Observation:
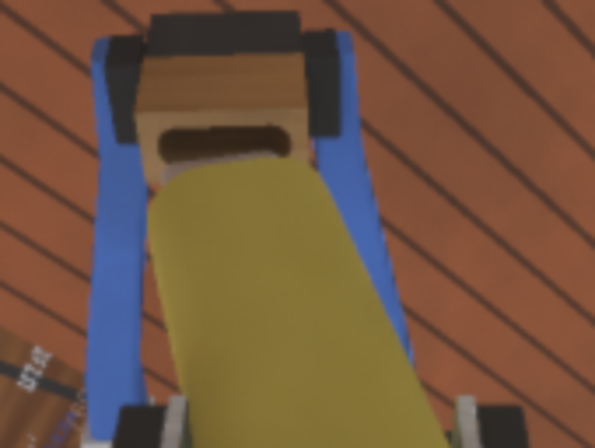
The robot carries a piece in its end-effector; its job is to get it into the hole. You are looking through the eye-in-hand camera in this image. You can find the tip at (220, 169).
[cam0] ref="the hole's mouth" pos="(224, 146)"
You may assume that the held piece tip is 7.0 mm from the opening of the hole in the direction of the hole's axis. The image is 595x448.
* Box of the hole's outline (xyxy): [156, 125, 291, 167]
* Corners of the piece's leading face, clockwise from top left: (161, 164), (275, 149), (276, 173), (164, 188)
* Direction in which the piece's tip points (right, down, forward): [-0.25, -0.69, 0.68]
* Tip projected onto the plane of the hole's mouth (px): (221, 149)
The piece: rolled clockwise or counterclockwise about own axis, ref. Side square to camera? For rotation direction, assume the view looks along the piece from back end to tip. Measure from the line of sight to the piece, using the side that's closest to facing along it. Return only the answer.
Clockwise
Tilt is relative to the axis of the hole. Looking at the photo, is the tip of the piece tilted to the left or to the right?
To the left.
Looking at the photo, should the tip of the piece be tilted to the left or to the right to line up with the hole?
To the right.
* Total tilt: 11°
